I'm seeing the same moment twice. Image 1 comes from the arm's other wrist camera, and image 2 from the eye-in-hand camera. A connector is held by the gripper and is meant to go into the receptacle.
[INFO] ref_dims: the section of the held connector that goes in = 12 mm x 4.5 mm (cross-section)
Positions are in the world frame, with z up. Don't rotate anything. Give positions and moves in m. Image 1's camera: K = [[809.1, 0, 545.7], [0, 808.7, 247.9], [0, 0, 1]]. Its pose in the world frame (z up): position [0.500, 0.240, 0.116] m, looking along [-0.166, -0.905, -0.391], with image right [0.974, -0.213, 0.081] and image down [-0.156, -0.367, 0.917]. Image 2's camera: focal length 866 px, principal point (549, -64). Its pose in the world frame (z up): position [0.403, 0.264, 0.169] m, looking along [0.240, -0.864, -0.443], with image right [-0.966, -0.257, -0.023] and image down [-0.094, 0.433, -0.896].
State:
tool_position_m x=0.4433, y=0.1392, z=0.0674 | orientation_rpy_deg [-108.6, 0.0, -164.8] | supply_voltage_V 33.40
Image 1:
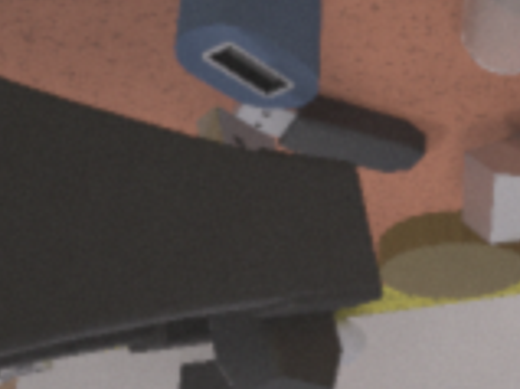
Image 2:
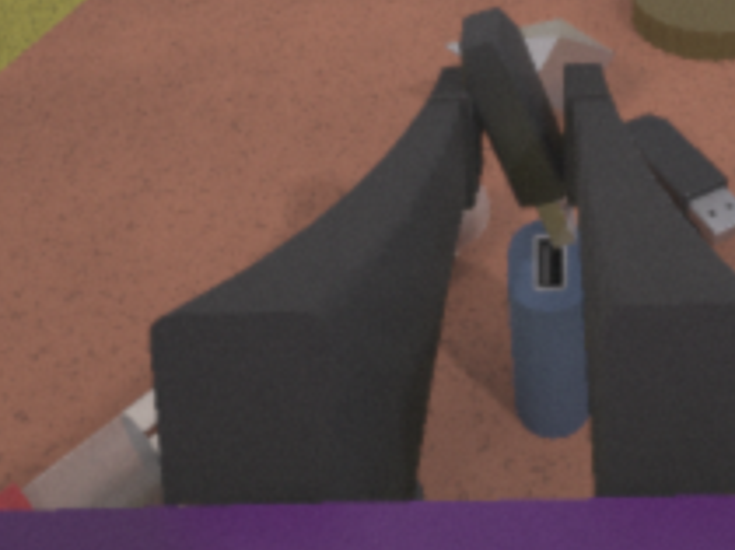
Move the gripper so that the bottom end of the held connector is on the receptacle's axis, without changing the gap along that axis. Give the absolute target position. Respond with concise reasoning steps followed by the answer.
Now at x=0.4433, y=0.1392, z=0.0674
Move by x=0.0026, y=0.0017, z=0.0000
x: 0.4433 + 0.0026 = 0.4459
y: 0.1392 + 0.0017 = 0.1409
z: 0.0674 + 0.0000 = 0.0674
=> x=0.4459, y=0.1409, z=0.0674
